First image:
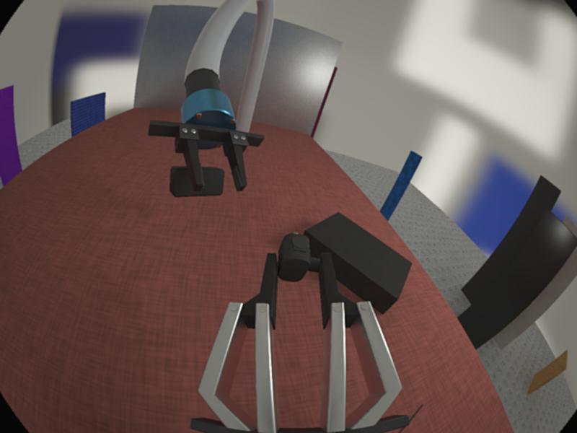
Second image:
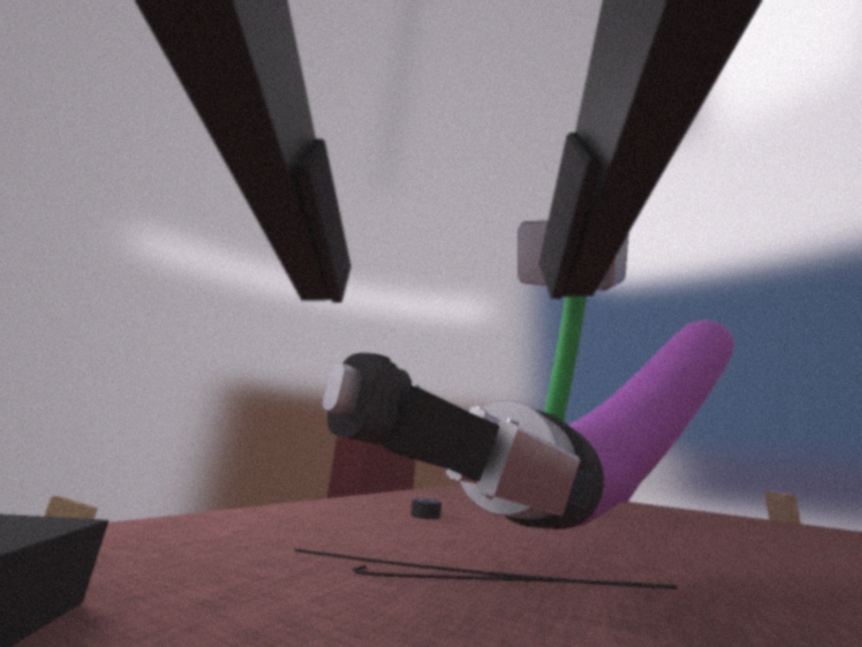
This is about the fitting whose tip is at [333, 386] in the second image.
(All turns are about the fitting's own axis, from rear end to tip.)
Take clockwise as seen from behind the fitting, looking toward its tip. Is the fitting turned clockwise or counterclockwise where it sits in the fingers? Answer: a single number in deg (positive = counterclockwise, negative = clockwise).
-17
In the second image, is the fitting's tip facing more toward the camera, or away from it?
toward
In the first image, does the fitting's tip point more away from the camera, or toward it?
away
